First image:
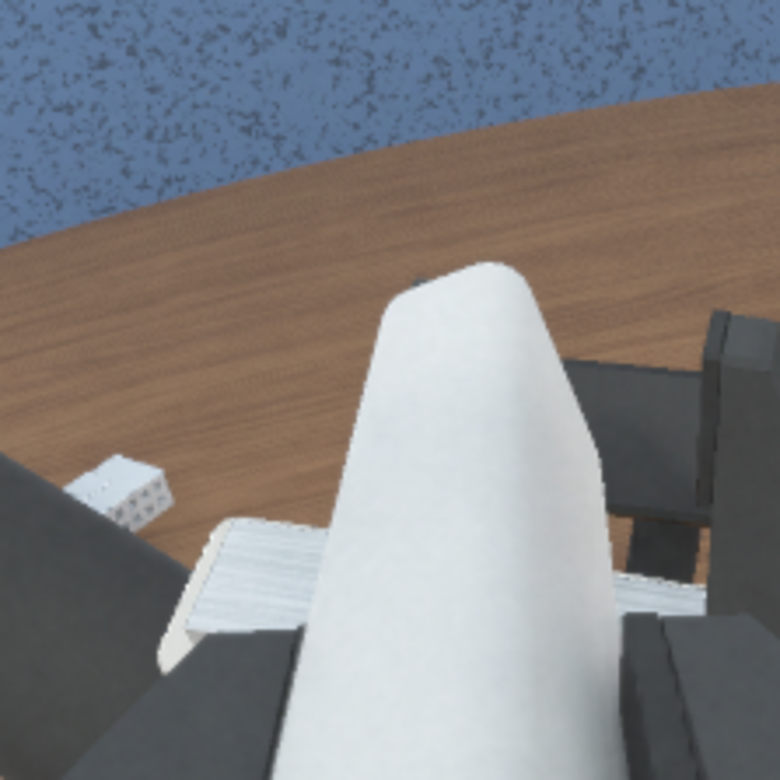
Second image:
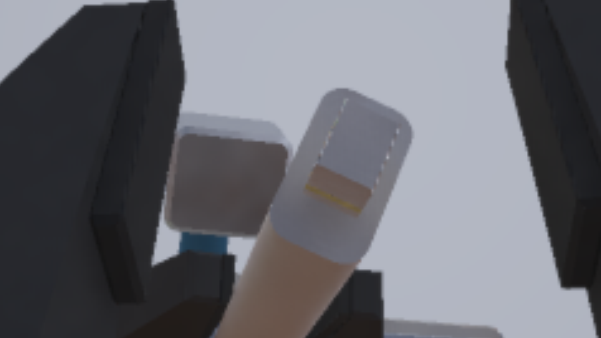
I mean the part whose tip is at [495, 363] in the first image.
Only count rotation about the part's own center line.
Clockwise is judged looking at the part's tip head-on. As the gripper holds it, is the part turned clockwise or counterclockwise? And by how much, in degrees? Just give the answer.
21° clockwise

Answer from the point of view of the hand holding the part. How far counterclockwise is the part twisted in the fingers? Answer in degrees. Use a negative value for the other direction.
21

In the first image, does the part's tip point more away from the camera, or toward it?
Away

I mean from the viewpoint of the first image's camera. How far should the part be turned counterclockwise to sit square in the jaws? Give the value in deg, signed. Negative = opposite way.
-21
